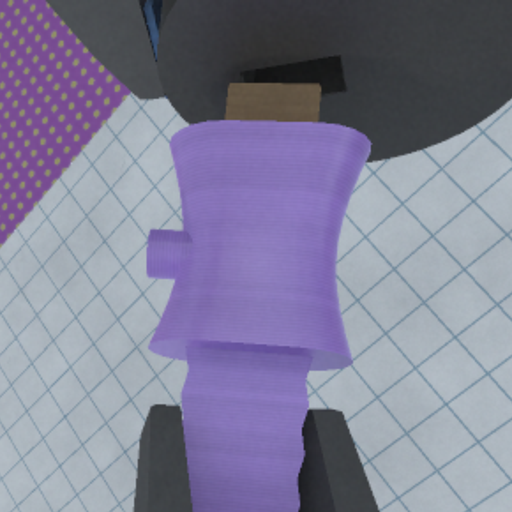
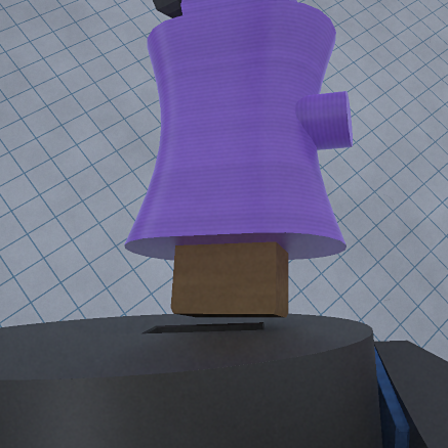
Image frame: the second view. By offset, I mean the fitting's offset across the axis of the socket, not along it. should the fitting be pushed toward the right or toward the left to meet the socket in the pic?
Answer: toward the left
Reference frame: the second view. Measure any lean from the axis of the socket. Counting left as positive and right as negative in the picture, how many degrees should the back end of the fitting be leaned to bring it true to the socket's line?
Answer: 3.6°
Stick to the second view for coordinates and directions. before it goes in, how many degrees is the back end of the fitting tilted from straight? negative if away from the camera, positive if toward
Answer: -8.0°
